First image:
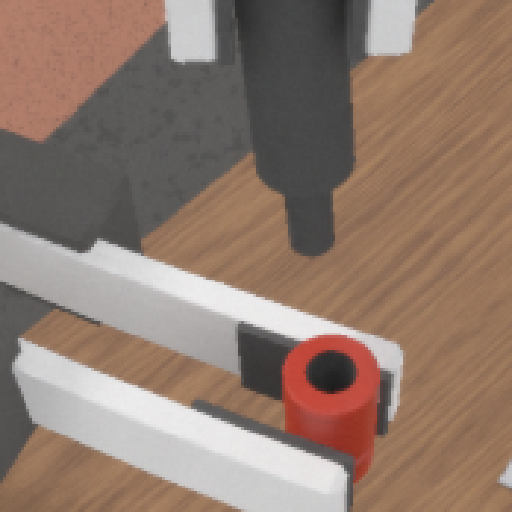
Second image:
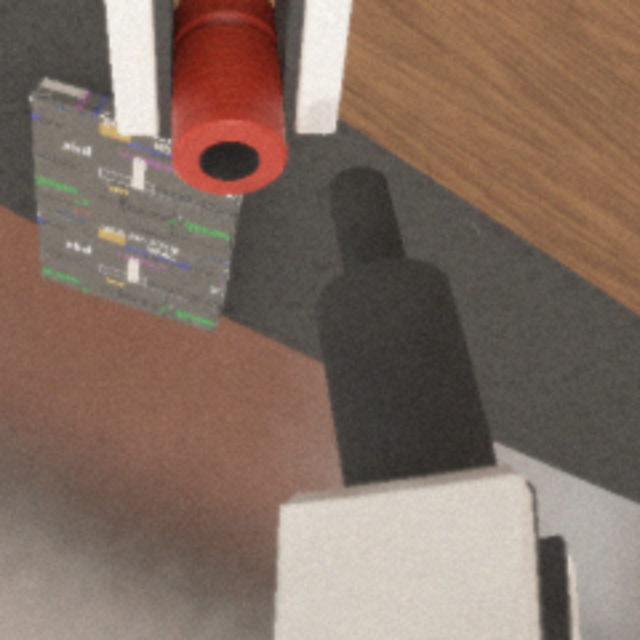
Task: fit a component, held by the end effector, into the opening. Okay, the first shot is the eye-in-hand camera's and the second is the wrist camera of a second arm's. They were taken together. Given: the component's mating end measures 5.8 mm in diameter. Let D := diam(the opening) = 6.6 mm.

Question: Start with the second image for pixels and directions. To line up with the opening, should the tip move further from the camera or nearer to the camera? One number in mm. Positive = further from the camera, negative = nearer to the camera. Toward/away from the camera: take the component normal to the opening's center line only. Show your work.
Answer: The second image: tip at (356, 186), opening at (229, 161)
The first image: tip at (312, 241), opening at (331, 372)
Let g be the gap along the axis, d the offset away from the second image's camera, and s the offset to the right in the second image
s ≈ 12.5 mm
In the second image it looks 2.8 mm out along the axis: 0.77 g + 0.64 d - 0.05 s = 2.8
In the first image it looks -2.6 mm across the axis (right is positive): 0.96 d + 0.27 s = -2.6
Solving: g = 9.6 mm, d = -6.2 mm
Answer: +6.2

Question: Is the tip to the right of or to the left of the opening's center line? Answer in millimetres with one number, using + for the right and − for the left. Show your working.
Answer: Tip at (356, 186), opening at (229, 161)
Gap along the axis ≈ 9.6 mm
Pushed straight in, it lands at (346, 112)
Its miss has a component of 121.2 px to the right
Scale that way ≈ 9.72 px/mm
Offset = 121.2 / 9.72 = 12.5 mm
Answer: +12.5

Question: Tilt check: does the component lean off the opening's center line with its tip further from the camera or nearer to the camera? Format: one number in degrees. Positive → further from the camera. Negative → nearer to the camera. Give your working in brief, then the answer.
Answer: If it were straight, the component would be seen about 52° from end-on
It's seen about 48° from end-on
Its tail end leans 52 - 48 = 4° nearer to the camera, so its tip points further from the camera
Answer: +4
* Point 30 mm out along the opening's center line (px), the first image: (332, 225)
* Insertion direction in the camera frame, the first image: [0.05, 0.76, 0.65]
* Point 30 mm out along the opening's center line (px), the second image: (236, 419)
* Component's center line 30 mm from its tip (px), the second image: (418, 465)
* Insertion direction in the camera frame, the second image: [0.00, -0.73, 0.68]
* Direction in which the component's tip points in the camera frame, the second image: [-0.06, -0.67, 0.74]
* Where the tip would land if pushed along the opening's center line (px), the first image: (312, 284)

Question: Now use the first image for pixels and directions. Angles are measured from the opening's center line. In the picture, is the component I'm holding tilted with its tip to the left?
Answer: No

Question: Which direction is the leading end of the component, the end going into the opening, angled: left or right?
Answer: right
